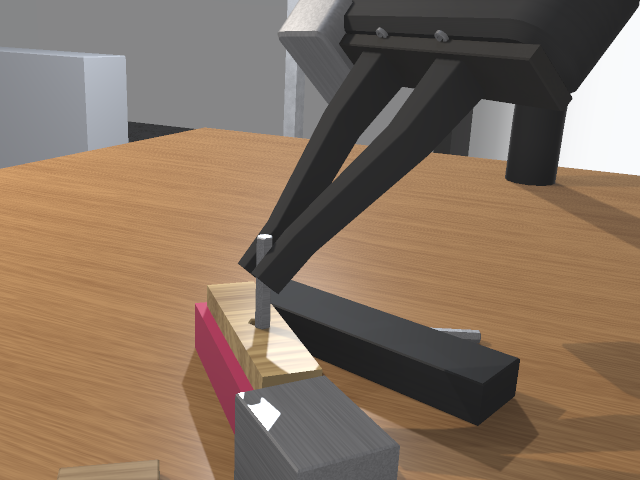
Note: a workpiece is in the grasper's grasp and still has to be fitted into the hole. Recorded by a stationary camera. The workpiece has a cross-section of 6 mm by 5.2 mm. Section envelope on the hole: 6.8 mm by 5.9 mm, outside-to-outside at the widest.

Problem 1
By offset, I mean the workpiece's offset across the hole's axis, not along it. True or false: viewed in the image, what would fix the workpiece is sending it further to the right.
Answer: False
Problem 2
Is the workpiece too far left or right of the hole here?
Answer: right
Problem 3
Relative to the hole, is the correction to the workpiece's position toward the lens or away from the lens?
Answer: Away from the lens
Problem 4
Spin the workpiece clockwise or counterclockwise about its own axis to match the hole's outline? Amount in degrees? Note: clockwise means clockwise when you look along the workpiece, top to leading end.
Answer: Hard to tell from this view: probably between 21 degrees clockwise and 7 degrees counterclockwise. I'd look again from closer, or from another side.
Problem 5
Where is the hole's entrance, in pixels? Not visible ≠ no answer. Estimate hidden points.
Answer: (258, 321)
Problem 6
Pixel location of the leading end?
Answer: (262, 326)
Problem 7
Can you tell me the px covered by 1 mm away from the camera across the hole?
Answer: 1.1
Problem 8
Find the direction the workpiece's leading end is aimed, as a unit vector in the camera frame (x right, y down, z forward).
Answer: [-0.05, 0.96, 0.29]
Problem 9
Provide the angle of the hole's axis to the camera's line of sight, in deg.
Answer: 66 degrees
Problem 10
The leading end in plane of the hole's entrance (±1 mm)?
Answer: Yes
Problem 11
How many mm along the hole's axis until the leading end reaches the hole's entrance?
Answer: 0.2 mm
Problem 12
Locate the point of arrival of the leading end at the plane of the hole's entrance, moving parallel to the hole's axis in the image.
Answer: (262, 326)
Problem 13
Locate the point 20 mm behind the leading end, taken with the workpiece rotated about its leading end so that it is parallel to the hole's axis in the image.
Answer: (263, 273)
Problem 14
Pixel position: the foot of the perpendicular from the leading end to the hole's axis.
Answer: (258, 321)
